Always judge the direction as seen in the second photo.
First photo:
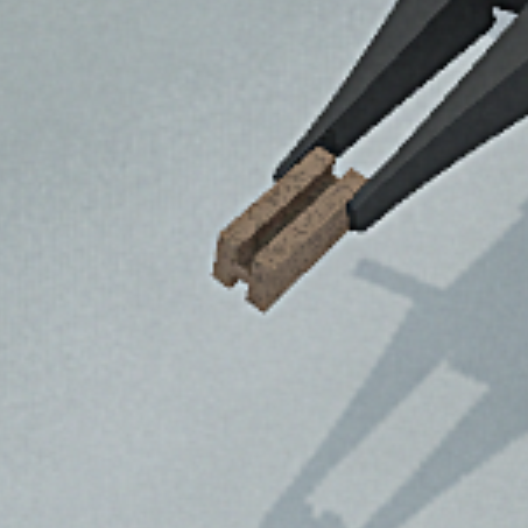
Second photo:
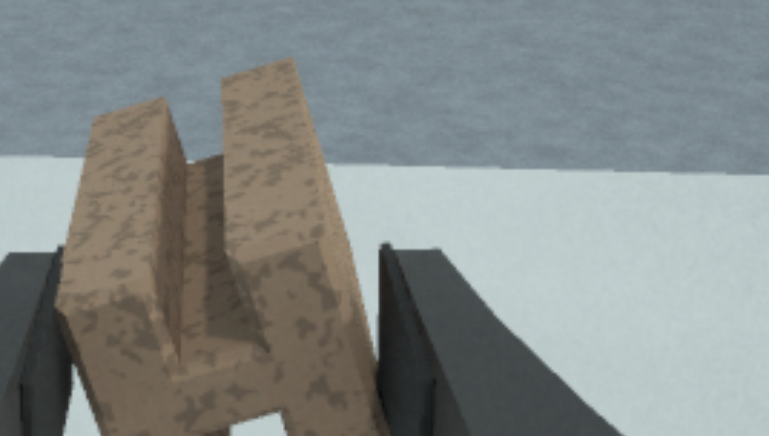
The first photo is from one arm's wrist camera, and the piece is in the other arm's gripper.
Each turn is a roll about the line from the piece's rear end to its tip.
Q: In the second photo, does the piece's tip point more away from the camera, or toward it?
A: away
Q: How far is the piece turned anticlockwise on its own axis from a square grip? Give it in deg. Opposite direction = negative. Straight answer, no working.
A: 17
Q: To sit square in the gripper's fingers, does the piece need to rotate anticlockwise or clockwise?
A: clockwise
